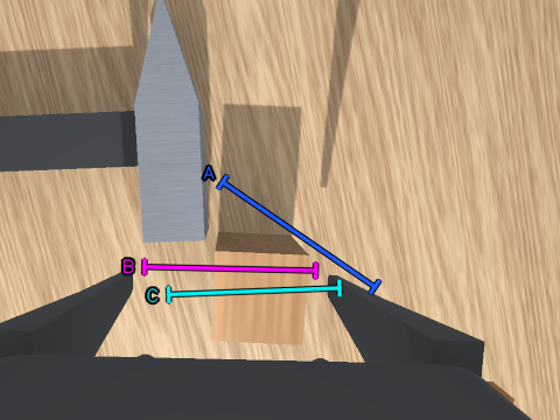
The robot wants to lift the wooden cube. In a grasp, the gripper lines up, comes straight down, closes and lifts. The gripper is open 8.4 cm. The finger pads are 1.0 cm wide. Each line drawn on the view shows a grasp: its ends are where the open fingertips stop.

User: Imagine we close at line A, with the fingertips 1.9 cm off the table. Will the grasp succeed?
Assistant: No.
